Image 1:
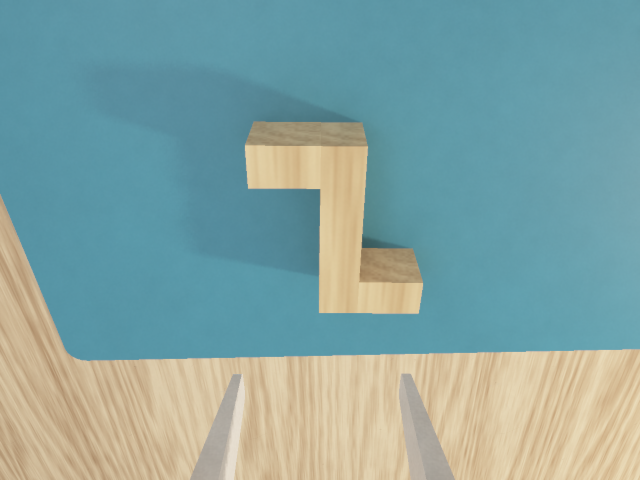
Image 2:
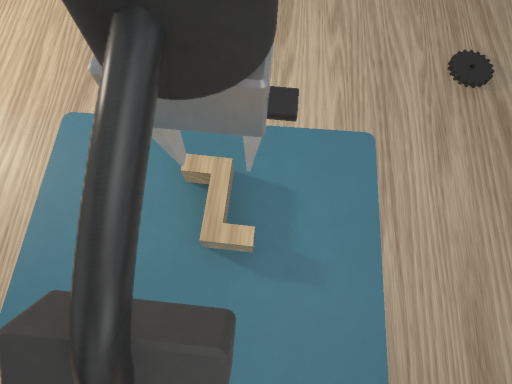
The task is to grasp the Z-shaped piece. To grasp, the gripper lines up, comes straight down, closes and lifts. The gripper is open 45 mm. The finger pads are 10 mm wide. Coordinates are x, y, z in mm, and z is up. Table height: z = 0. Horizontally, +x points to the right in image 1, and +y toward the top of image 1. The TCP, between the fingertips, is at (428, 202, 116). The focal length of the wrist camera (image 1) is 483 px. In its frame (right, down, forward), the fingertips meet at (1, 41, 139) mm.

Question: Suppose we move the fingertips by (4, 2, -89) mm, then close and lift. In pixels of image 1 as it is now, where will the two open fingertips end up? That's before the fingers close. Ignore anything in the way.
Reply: (280, 224) and (382, 224)

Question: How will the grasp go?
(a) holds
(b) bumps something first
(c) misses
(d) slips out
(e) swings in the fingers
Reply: a

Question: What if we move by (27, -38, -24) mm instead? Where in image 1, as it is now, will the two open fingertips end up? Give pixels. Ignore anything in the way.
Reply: (334, 402) and (455, 402)

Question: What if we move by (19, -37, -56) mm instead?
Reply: (313, 340) and (418, 340)

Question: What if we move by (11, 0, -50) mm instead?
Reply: (290, 280) and (410, 280)

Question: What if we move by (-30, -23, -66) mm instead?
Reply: (198, 300) and (303, 299)
